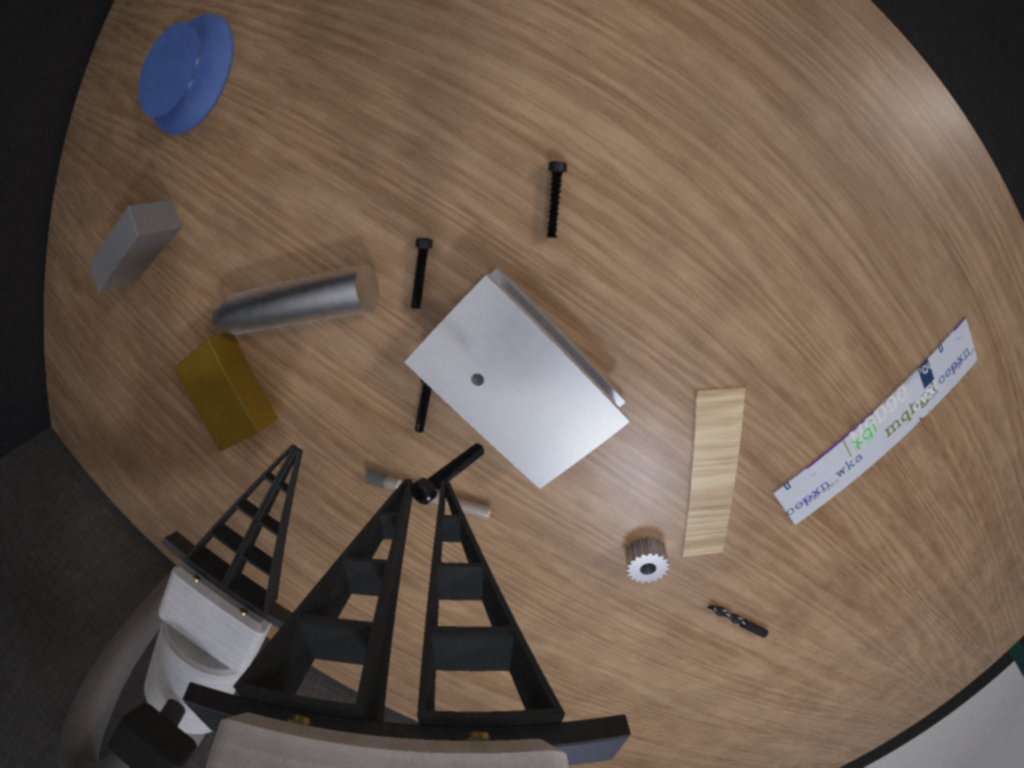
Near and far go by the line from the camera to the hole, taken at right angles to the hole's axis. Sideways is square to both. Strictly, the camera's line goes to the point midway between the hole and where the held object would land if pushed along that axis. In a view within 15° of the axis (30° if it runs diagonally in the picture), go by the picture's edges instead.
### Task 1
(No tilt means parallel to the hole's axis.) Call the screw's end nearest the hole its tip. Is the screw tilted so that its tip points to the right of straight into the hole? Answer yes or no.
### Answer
yes
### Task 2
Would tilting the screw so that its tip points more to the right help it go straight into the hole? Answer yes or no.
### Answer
no
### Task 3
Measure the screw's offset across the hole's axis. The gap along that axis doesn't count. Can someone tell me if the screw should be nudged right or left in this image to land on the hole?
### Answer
It should be nudged left.
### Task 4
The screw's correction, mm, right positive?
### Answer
-15.1 mm
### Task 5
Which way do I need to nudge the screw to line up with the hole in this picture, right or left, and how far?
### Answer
Left, 15.1 mm
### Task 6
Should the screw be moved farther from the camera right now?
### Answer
No
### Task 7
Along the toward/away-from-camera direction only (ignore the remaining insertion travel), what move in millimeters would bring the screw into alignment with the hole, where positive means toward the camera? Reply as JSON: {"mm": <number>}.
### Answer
{"mm": 9.0}
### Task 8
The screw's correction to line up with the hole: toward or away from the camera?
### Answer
Toward
